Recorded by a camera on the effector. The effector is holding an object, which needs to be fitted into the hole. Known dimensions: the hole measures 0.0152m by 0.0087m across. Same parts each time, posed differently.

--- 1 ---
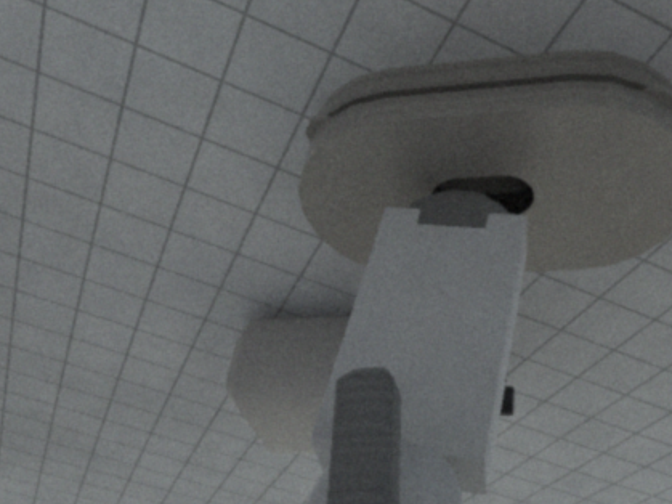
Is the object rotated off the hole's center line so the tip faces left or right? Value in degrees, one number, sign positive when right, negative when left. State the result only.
6

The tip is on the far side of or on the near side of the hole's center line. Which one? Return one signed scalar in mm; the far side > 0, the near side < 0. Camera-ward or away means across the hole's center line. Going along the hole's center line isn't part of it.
0

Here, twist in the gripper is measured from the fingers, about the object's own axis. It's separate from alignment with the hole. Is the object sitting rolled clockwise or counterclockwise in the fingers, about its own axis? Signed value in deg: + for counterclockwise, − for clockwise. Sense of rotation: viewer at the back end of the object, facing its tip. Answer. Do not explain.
-4
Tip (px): x=463, y=201
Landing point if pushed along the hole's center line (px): x=464, y=196

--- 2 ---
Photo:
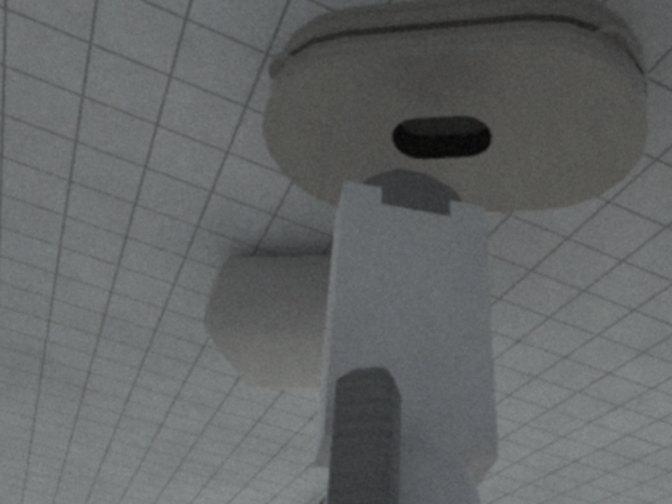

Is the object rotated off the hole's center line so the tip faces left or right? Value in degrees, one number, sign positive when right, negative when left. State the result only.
-6

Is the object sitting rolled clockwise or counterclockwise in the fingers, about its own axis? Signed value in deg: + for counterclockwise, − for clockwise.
-25
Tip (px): x=409, y=181
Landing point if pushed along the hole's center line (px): x=417, y=135

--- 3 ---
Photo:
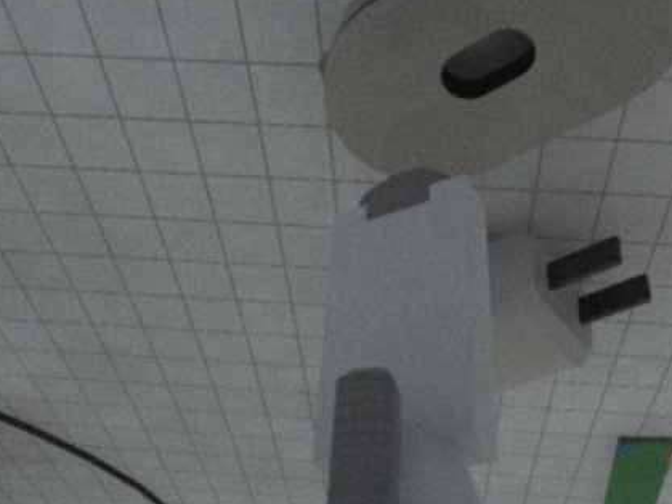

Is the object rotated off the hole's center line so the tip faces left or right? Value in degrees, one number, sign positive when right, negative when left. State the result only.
-3

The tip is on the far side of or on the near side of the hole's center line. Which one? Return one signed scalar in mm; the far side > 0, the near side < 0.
8

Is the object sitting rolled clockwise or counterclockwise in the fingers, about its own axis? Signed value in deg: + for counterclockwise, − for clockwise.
13
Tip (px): x=409, y=181
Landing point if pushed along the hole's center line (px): x=418, y=103
